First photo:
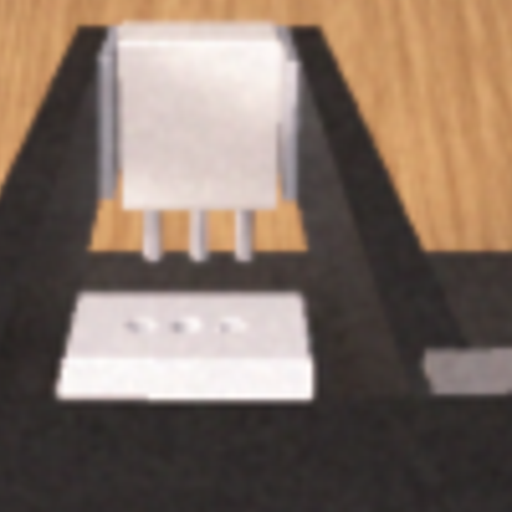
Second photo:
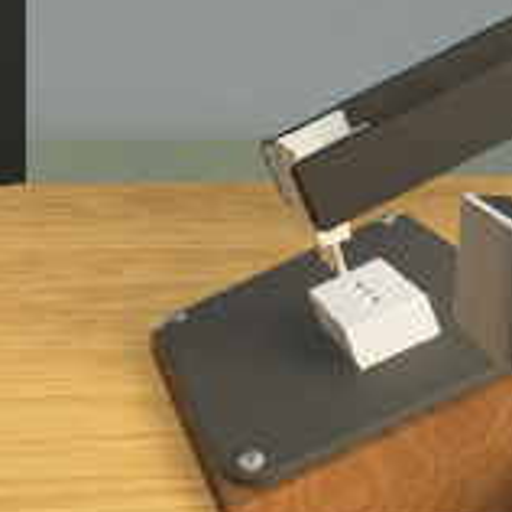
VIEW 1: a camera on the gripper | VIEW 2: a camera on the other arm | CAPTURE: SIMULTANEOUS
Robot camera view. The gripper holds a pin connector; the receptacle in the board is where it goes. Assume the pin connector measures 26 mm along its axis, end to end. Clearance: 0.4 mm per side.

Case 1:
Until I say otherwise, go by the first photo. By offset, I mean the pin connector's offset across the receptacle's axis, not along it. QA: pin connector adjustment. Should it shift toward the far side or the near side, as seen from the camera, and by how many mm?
Near side, 3 mm

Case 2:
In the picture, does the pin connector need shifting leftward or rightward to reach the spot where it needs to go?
It needs shifting leftward.

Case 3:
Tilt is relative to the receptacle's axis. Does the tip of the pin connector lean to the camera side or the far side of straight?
It leans to the far side, by 6°.

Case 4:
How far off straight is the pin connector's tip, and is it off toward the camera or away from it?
6°, away from the camera

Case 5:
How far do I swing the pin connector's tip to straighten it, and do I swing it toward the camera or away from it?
6°, toward the camera
